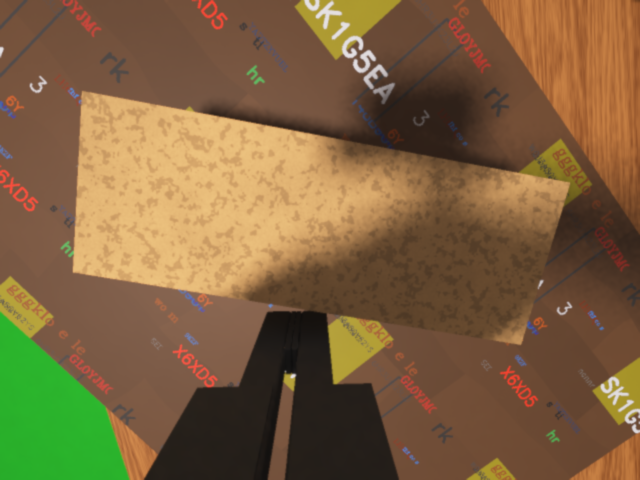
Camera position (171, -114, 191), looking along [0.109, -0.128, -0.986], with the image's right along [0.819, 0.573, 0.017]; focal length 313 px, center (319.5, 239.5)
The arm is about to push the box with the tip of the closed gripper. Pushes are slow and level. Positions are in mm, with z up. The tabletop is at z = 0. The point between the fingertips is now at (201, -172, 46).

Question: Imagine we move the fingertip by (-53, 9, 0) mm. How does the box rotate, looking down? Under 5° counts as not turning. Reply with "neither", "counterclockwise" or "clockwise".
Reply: clockwise

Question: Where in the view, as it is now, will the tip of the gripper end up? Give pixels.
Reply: (213, 244)
